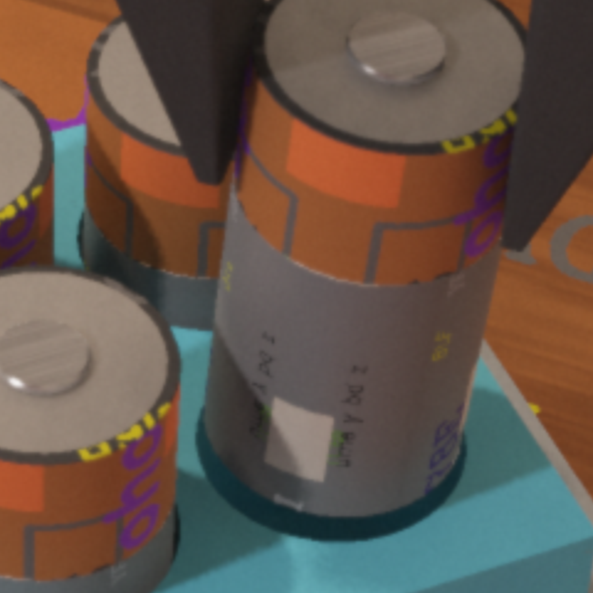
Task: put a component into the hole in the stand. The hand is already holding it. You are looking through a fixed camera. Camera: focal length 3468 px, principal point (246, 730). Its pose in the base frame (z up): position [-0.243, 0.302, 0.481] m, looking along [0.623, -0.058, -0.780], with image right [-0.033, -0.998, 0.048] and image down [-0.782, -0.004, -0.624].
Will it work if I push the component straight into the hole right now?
Not yet. Tilt the component's tail end 3° left, pivoting on its tip. Then push it straight in.
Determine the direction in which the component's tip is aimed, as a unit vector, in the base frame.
[0.01, 0.05, -1.00]
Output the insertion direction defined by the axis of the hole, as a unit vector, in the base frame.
[0.00, 0.00, -1.00]
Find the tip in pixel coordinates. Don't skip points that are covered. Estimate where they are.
(332, 420)
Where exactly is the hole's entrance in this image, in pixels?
(331, 441)
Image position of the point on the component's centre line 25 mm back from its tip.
(356, 280)
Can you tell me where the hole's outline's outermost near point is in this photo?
(321, 541)
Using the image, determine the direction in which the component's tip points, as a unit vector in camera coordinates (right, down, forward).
[-0.10, 0.61, 0.79]
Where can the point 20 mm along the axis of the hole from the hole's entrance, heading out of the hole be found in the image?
(342, 329)
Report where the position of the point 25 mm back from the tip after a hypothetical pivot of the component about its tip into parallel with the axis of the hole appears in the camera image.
(346, 277)
